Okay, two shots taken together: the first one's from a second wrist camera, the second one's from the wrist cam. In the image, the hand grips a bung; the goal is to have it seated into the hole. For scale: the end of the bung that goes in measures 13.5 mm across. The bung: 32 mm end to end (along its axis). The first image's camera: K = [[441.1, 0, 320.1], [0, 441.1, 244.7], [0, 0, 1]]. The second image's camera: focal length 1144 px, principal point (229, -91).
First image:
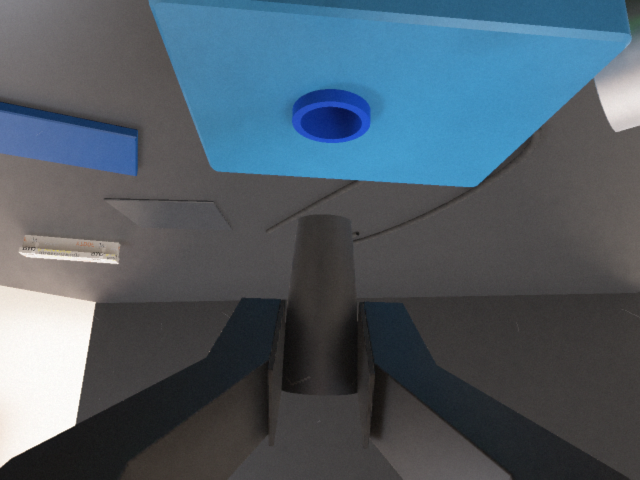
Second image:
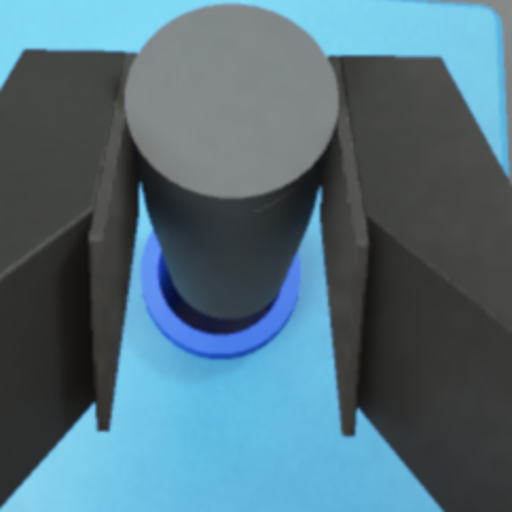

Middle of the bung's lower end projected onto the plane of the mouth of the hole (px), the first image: (328, 110)
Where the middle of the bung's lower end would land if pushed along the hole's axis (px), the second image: (227, 321)
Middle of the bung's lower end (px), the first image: (324, 221)
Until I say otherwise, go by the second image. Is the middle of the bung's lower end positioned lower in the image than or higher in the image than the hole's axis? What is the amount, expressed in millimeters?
6 mm lower
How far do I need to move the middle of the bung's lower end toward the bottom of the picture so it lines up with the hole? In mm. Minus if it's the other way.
-6
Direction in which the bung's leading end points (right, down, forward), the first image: [0.03, -0.98, 0.21]
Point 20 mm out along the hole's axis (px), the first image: (328, 206)
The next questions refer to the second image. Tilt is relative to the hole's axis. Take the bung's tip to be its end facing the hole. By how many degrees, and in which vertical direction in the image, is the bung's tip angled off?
3.3° down
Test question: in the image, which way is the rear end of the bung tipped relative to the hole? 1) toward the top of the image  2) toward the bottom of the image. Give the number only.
1
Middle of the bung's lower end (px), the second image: (228, 257)
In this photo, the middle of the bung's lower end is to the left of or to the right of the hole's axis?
Right
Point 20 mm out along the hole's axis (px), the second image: (220, 214)
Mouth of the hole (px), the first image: (331, 124)
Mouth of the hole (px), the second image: (220, 269)
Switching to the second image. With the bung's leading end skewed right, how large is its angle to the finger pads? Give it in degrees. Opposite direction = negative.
0.0
